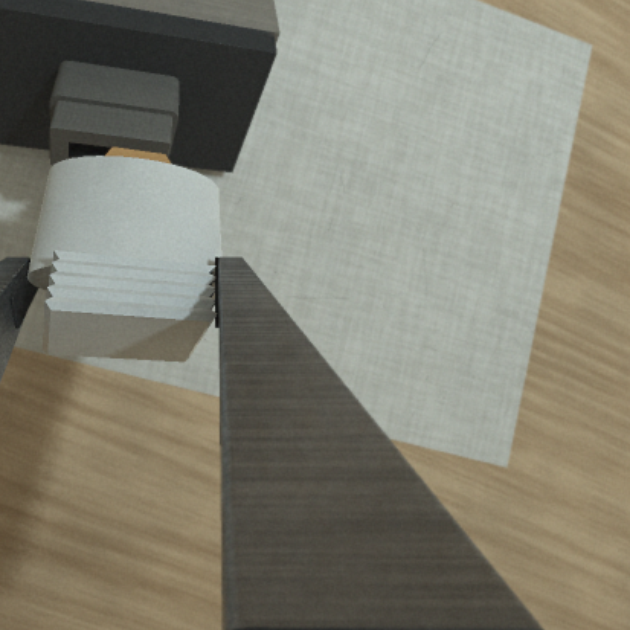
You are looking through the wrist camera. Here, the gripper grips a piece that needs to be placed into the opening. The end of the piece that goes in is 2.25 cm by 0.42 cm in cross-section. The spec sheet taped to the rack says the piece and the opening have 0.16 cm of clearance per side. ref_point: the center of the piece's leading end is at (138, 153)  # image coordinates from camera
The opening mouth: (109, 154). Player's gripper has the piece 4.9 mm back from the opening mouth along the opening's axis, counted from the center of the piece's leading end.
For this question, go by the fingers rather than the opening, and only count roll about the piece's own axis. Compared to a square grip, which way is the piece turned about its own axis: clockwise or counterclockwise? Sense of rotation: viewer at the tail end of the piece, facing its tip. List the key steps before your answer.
Across its tip, its midline runs from (112, 149) to (164, 157)
Square in the fingers, that would run from (112, 154) to (164, 152)
So it's rolled about 15° clockwise
Final answer: clockwise
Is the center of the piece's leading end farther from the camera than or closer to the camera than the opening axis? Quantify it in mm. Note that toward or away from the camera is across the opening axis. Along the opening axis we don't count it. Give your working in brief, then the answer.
Tip at (138, 153), opening at (109, 154)
Gap along the axis ≈ 4.9 mm
Pushed straight in, it lands at (139, 142)
Its miss has a component of 16.4 px closer to the camera
Scale that way ≈ 2.11 px/mm
Offset = 16.4 / 2.11 = 7.8 mm
Final answer: 7.8 mm closer
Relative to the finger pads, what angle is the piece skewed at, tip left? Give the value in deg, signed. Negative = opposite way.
+2
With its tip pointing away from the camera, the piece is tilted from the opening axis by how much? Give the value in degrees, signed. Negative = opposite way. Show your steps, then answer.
If it were straight, the piece would be seen about 48° from end-on
It's seen about 50° from end-on
Its tail end leans 50 - 48 = 2° farther from the camera, so its tip points closer to the camera
Final answer: -2
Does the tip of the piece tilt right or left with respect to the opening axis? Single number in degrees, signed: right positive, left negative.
-1
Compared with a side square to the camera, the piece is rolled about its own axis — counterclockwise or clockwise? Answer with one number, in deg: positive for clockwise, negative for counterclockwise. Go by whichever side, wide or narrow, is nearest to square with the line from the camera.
+6
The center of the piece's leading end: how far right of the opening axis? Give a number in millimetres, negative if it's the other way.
+8.9
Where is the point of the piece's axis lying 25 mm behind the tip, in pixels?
(133, 222)
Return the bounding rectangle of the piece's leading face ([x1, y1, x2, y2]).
[111, 146, 165, 160]
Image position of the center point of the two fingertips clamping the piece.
(126, 271)
